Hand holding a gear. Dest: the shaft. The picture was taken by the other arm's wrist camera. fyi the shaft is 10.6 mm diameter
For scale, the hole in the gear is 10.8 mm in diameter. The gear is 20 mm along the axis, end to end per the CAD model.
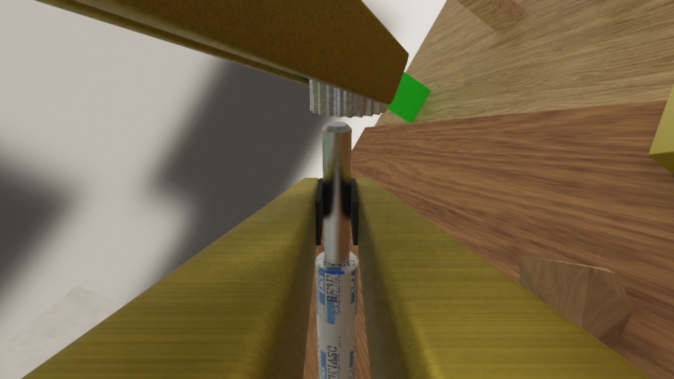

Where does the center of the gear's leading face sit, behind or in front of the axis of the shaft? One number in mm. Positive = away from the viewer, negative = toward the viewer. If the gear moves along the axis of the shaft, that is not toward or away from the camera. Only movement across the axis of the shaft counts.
3.6

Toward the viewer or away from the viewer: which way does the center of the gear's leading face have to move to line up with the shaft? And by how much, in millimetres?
toward, 3.6 mm

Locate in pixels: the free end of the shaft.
(337, 124)

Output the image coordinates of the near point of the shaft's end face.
(336, 126)

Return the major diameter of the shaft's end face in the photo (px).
20 px

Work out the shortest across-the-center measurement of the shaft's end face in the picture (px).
5 px

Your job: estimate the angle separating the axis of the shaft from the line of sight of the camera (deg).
75°

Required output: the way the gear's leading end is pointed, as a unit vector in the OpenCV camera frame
[0.00, 0.91, 0.42]

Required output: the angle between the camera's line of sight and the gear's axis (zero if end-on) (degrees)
78°

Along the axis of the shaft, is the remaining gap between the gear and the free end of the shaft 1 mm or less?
no

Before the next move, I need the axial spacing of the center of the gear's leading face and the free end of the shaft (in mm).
4.6 mm

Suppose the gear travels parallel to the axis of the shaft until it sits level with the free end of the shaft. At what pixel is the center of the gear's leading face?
(348, 121)

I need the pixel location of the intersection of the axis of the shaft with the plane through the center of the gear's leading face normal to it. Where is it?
(337, 110)
